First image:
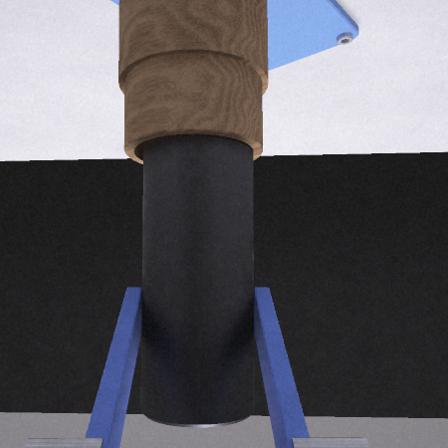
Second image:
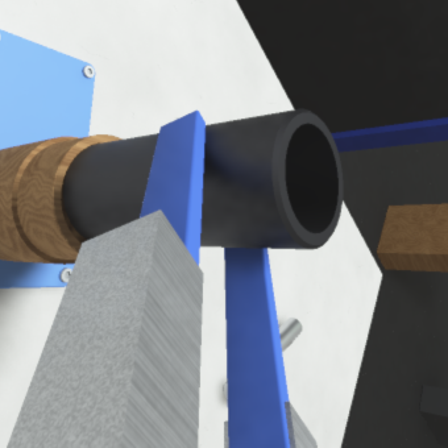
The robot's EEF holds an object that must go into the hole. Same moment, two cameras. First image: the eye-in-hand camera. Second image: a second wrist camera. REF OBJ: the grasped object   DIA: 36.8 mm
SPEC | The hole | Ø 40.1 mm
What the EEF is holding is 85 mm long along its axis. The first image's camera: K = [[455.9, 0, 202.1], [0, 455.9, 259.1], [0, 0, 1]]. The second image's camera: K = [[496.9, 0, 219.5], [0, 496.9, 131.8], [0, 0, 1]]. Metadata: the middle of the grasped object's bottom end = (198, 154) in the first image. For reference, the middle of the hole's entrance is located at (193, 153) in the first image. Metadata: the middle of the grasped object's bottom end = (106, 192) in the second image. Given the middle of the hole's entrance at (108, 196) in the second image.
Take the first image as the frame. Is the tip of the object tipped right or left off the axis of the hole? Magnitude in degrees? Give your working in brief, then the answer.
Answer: Tip at (198, 154)
50 mm back along its center line: (198, 303)
If it were straight, that would be at (198, 303)
The difference has a component of 0.8 px left
At about 3.02 px/mm, that's 0.8 / 3.02 = 0.3 mm
Its tail end leans asin(0.3 / 50) = 0° that way
So: 0°

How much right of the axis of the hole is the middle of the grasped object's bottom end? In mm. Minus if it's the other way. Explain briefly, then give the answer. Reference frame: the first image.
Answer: Tip at (198, 154), hole at (193, 153)
Gap along the axis ≈ 0.2 mm
Pushed straight in, it lands at (198, 154)
Its miss has a component of 4.6 px right
Scale that way ≈ 2.96 px/mm
Offset = 4.6 / 2.96 = 1.6 mm
So: 1.6

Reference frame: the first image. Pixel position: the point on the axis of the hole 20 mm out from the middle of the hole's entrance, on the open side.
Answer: (193, 212)

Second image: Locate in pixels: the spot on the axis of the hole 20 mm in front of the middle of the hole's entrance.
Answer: (145, 193)

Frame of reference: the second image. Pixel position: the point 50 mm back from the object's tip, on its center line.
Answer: (211, 185)

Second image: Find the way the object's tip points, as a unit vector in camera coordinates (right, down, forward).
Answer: [-0.78, 0.12, 0.62]

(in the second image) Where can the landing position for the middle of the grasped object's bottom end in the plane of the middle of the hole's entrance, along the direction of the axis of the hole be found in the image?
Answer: (106, 192)

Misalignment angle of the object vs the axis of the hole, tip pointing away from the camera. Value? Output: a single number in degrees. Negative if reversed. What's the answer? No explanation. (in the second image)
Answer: 0
